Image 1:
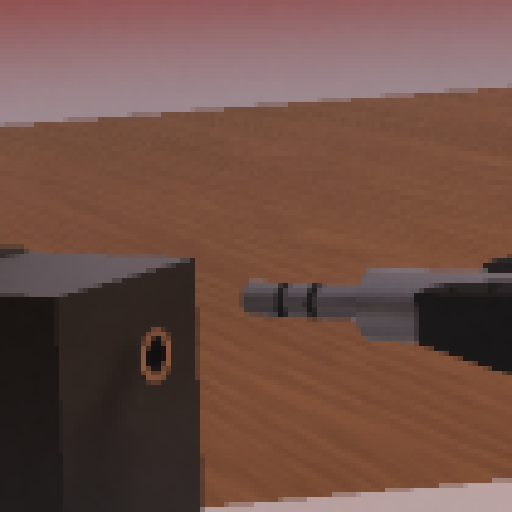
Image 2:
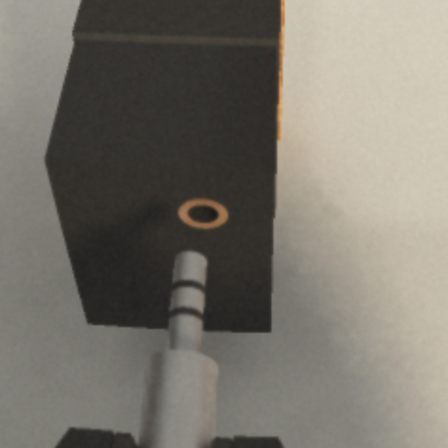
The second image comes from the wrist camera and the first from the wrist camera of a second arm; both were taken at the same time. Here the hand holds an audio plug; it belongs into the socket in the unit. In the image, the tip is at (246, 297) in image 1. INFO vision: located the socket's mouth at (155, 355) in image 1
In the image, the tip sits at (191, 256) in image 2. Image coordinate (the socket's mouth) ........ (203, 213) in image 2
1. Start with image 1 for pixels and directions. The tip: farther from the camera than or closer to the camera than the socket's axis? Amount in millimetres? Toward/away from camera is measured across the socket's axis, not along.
1.7 mm closer
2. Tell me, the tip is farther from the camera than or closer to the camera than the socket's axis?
closer
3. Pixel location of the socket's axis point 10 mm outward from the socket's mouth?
(239, 361)
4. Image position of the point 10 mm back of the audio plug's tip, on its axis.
(334, 302)
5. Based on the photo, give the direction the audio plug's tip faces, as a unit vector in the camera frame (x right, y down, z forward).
[-0.78, -0.08, 0.63]
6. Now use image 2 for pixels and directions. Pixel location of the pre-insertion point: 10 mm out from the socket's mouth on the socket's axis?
(198, 280)
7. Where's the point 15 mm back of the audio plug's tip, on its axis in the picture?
(181, 374)
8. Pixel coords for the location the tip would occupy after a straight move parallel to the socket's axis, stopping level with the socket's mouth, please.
(197, 180)
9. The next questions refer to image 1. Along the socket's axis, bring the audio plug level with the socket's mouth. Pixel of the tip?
(151, 293)
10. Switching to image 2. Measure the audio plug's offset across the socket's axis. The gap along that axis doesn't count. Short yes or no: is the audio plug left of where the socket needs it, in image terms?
Yes
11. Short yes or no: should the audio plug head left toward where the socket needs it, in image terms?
No
